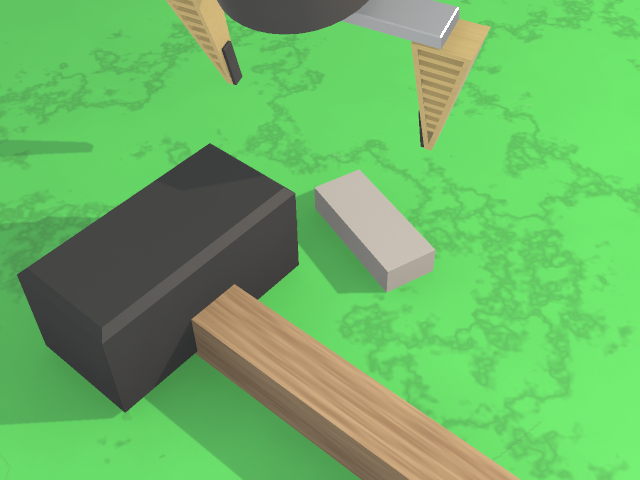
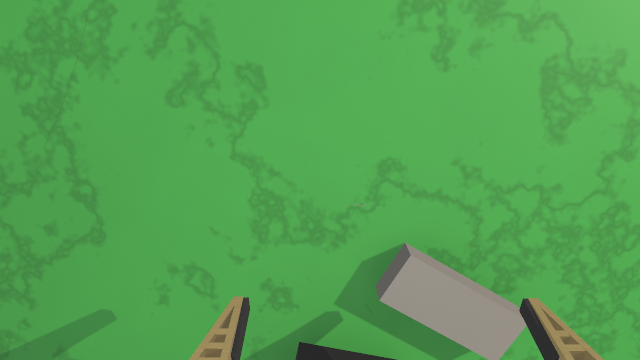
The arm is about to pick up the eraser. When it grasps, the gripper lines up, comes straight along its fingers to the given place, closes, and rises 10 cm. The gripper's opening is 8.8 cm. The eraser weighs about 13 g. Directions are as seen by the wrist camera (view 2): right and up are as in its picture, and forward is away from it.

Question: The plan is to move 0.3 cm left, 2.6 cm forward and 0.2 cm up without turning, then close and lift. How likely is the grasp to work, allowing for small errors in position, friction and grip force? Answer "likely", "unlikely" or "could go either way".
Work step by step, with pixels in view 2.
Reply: Open fingertips: [251, 278] and [480, 279]
Their height above the table: 1.7 cm
Way in: clear.
Between the pads: nothing. They close 0.4 cm short of it.
Answer: unlikely

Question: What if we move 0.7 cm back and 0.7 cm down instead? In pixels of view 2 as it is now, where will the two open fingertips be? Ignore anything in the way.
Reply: [246, 331] and [530, 332]

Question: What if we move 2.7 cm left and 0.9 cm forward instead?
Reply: [176, 295] and [431, 296]

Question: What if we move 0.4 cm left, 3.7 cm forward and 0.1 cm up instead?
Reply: [255, 275] and [469, 276]
